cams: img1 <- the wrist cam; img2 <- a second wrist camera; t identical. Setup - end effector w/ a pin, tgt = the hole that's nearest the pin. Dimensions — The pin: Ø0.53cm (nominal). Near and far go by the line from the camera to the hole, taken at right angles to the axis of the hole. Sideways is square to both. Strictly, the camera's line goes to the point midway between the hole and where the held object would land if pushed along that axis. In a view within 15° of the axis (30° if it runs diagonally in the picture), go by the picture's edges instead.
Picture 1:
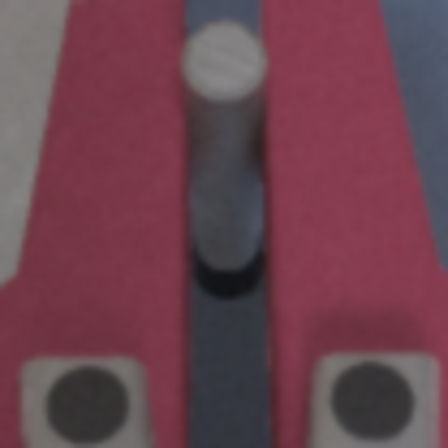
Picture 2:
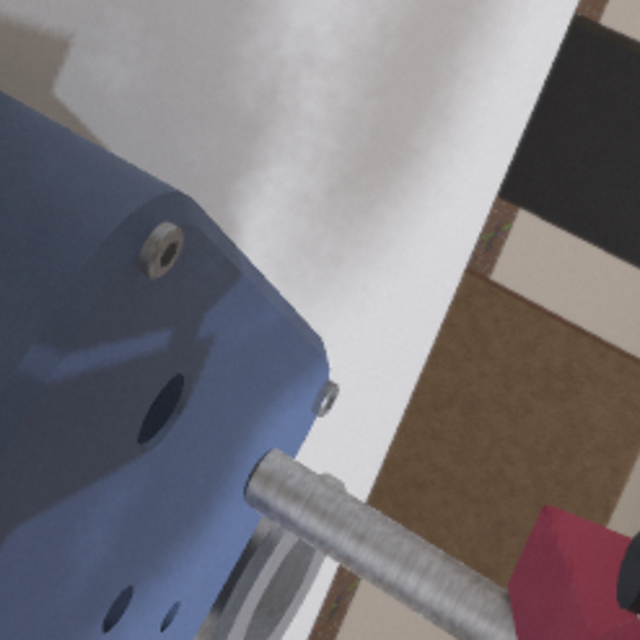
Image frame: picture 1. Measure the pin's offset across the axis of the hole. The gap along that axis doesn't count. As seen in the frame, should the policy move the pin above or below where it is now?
Above
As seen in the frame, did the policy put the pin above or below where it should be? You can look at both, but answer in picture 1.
Below
